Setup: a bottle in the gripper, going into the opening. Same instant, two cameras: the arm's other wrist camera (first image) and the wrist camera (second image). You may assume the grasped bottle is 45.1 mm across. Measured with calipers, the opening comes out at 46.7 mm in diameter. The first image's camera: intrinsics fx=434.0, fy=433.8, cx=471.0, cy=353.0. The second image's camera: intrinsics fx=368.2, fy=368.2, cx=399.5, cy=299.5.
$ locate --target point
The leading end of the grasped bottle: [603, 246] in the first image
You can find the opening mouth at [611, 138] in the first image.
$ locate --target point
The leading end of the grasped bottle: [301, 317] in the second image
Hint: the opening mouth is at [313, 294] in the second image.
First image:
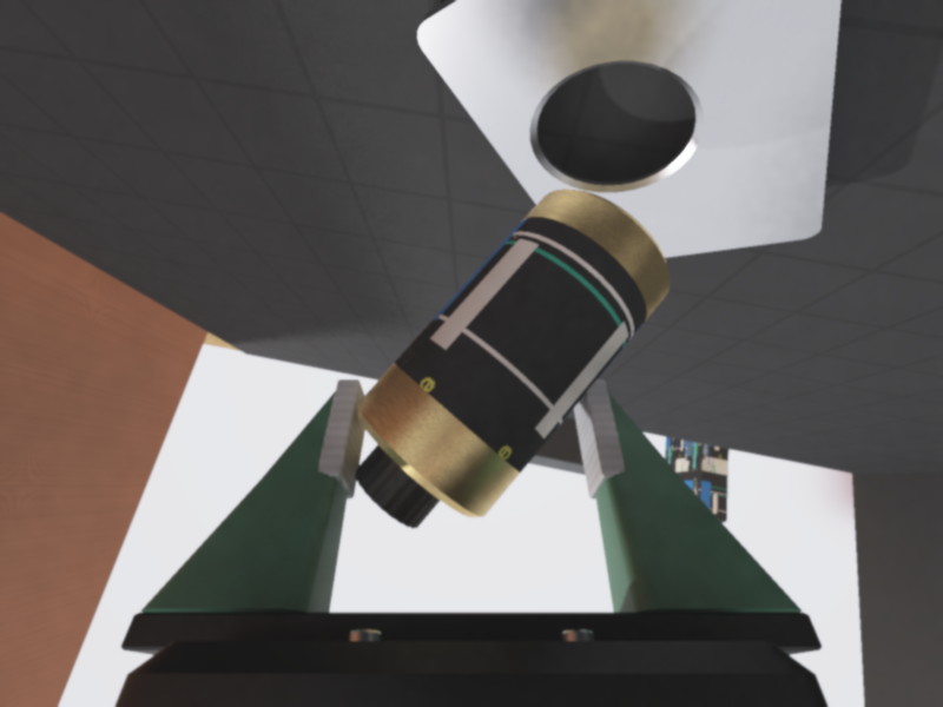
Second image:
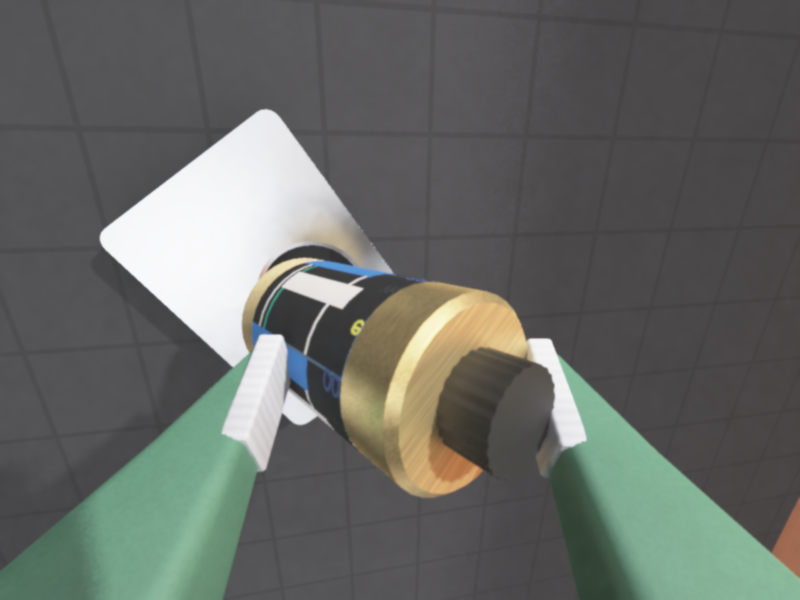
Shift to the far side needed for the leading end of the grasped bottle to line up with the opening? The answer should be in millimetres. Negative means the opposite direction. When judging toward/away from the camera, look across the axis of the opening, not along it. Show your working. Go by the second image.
The second image: leading end at [301, 317], opening at [313, 294]
The first image: leading end at [603, 246], opening at [611, 138]
Let g be the gap along the axis, d the offset away from the second image's camera, and s the offset to the right in the second image
s ≈ -3.2 mm
In the second image it looks 9.1 mm out along the axis: 0.33 g + 0.94 d + 0.03 s = 9.1
In the first image it looks 28.4 mm out along the axis: 0.71 g - 0.64 d - 0.28 s = 28.4
Solving: g = 36.1 mm, d = -2.9 mm
Answer: 2.9
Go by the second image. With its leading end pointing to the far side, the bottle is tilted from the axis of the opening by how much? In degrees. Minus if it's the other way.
13
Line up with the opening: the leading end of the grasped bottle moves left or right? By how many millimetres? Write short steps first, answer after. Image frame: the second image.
Leading end at [301, 317], opening at [313, 294]
Gap along the axis ≈ 35.9 mm
Pushed straight in, it lands at [307, 287]
Its miss has a component of 7.1 px left
Scale that way ≈ 2.19 px/mm
Offset = 7.1 / 2.19 = 3.2 mm
Answer: 3.2 mm right
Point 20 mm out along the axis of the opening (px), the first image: [604, 192]
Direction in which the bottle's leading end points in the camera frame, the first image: [0.65, -0.75, 0.12]
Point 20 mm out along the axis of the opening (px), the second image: [311, 310]
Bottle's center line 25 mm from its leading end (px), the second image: [335, 333]
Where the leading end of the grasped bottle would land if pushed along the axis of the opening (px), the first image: [615, 148]
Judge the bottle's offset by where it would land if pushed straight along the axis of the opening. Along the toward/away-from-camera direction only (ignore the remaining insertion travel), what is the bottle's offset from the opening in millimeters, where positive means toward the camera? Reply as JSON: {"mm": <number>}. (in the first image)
{"mm": -4.0}
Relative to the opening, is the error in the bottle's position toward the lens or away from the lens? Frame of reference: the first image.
Away from the lens
